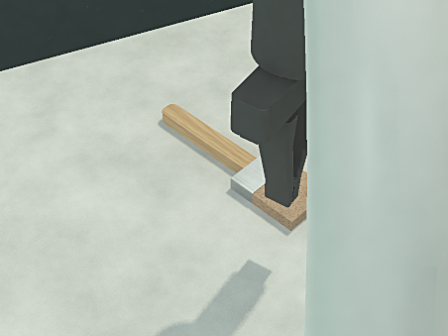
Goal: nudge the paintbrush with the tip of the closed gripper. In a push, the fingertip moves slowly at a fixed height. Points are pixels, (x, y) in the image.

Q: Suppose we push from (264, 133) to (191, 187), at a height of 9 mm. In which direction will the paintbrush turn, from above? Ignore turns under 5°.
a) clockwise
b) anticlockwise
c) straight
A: b
